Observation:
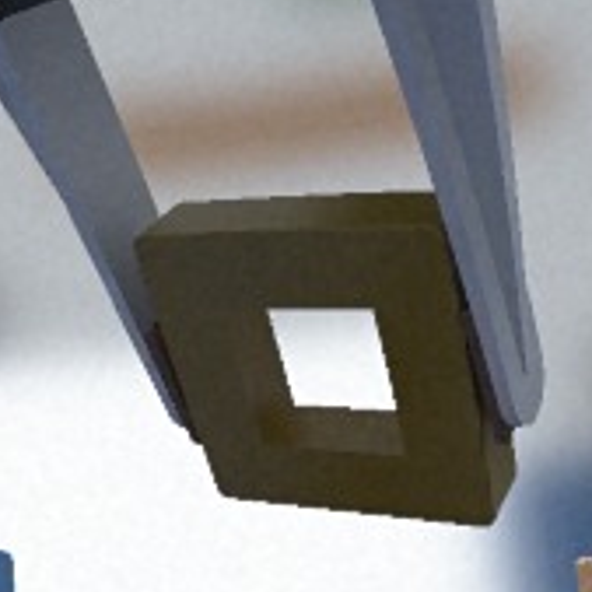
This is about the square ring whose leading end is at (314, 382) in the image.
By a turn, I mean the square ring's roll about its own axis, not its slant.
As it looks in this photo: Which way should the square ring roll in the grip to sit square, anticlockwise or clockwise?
Anticlockwise
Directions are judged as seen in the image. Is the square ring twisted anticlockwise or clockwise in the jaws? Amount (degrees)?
Clockwise, 5°
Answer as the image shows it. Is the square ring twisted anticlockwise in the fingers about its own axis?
No
